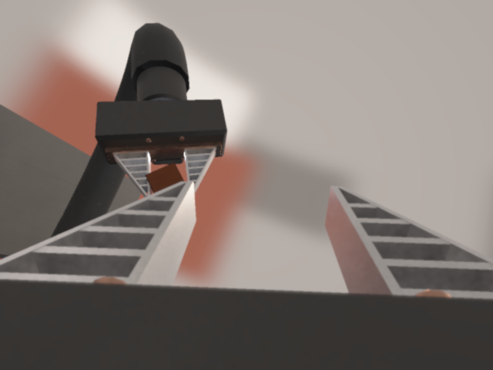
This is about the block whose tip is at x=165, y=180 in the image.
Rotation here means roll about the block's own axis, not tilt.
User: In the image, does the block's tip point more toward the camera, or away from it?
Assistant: toward
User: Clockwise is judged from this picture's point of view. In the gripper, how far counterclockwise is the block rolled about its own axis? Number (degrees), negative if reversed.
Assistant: 19
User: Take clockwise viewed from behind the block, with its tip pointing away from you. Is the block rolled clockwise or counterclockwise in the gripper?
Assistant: clockwise
